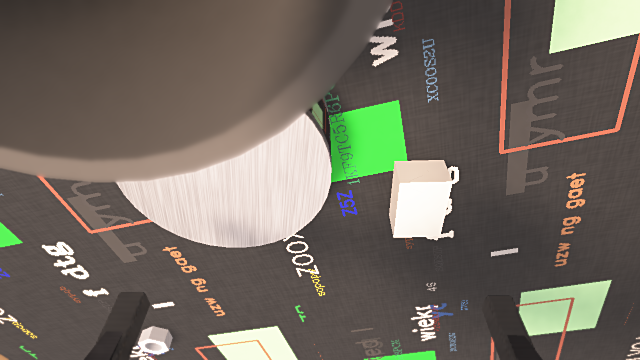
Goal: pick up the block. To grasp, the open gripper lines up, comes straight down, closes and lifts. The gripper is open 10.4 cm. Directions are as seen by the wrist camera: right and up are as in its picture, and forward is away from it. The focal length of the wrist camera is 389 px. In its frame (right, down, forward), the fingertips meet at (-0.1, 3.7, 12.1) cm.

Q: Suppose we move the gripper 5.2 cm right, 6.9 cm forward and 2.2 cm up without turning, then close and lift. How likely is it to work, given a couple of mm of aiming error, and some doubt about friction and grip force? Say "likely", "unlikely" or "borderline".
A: borderline

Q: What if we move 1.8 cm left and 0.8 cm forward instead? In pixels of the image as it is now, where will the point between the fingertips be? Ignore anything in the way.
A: (261, 293)

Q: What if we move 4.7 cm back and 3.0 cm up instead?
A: (313, 217)
